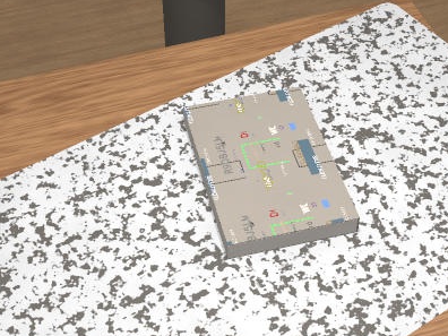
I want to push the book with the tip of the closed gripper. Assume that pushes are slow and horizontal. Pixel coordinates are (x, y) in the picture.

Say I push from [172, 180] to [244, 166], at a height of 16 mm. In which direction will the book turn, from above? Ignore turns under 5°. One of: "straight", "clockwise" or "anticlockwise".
straight
